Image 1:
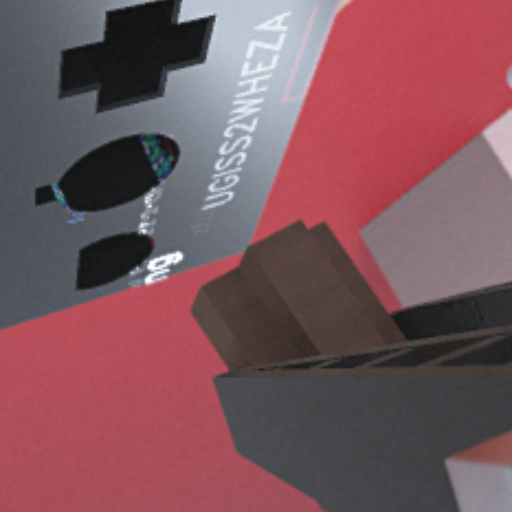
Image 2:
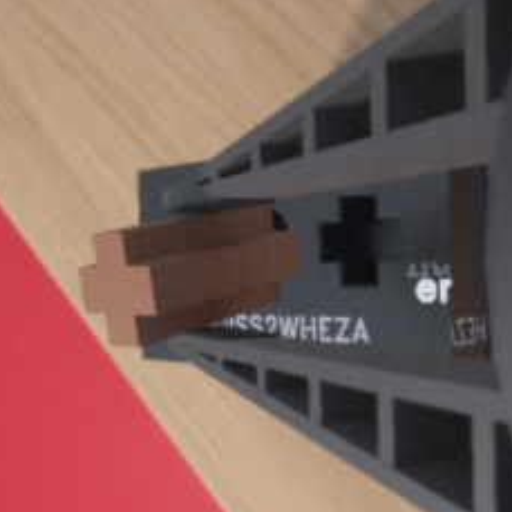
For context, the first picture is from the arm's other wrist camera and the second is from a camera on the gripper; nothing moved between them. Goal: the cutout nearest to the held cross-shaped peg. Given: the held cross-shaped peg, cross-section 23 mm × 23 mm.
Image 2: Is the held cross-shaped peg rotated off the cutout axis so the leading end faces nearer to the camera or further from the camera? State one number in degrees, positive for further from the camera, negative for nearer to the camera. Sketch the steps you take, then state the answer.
Leading end at (260, 253)
30 mm back along its center line: (165, 277)
If it were straight, that would be at (169, 253)
The difference has a component of 5.8 px further from the camera
At about 3.38 px/mm, that's 5.8 / 3.38 = 1.7 mm
Its rear end leans asin(1.7 / 30) = 3° that way, so its leading end points nearer to the camera
Answer: -3
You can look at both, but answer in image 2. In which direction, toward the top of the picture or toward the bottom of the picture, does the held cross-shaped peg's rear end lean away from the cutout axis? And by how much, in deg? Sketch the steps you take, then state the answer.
Leading end at (260, 253)
30 mm back along its center line: (165, 277)
If it were straight, that would be at (169, 253)
The difference has a component of 24.5 px toward the bottom of the picture
At about 4.81 px/mm, that's 24.5 / 4.81 = 5.1 mm
Its rear end leans asin(5.1 / 30) = 10° that way, so its leading end points toward the top of the picture
Answer: down, 10 deg
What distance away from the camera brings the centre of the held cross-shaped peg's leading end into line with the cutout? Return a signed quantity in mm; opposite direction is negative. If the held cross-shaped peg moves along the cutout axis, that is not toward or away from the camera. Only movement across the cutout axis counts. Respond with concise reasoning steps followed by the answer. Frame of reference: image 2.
Image 2: leading end at (260, 253), cutout at (358, 240)
Image 1: leading end at (257, 265), cutout at (136, 57)
Let g be the gap along the axis, d the offset away from image 2's camera, and s the offset downward in image 2
s ≈ 3.4 mm
In image 2 it looks 22.3 mm out along the axis: 0.53 g + 0.85 d - 0.01 s = 22.3
In image 1 it looks 34.7 mm out along the axis: 0.85 g + 0.49 d + 0.21 s = 34.7
Solving: g = 38.8 mm, d = 2.1 mm
Answer: -2.1
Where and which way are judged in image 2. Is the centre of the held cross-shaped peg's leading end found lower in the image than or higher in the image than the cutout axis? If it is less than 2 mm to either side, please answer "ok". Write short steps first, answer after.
Leading end at (260, 253), cutout at (358, 240)
Gap along the axis ≈ 39.1 mm
Pushed straight in, it lands at (352, 252)
Its miss has a component of 12.7 px toward the bottom of the picture
Scale that way ≈ 3.74 px/mm
Offset = 12.7 / 3.74 = 3.4 mm
Answer: lower
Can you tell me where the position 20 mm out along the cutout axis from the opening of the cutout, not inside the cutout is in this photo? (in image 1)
(188, 161)
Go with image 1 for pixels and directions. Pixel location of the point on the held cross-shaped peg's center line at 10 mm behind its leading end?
(293, 319)
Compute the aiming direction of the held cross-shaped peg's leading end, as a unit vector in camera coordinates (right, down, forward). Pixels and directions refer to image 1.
[-0.56, -0.82, 0.11]
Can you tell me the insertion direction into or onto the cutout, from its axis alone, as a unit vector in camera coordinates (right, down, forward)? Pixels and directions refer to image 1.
[-0.44, -0.87, 0.24]
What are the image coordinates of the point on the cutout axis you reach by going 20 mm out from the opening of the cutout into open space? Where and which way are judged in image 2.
(314, 239)
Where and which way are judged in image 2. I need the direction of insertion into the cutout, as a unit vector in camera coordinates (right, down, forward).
[0.68, -0.03, 0.73]
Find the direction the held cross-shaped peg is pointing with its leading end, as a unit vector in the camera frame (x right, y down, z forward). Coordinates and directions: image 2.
[0.71, -0.20, 0.67]
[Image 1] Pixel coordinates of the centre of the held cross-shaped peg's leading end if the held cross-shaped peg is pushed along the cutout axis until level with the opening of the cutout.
(154, 59)
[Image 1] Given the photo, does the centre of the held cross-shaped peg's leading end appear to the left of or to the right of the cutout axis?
right
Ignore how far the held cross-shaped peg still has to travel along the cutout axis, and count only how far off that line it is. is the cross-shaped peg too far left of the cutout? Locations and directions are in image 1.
no
